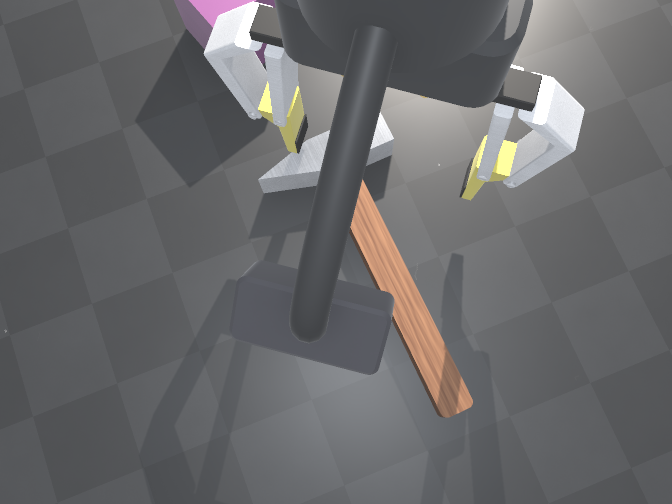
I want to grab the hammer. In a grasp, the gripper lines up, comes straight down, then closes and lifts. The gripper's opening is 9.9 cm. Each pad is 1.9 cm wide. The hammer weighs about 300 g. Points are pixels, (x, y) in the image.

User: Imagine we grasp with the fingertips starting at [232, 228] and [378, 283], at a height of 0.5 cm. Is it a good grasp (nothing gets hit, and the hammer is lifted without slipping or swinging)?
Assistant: No.
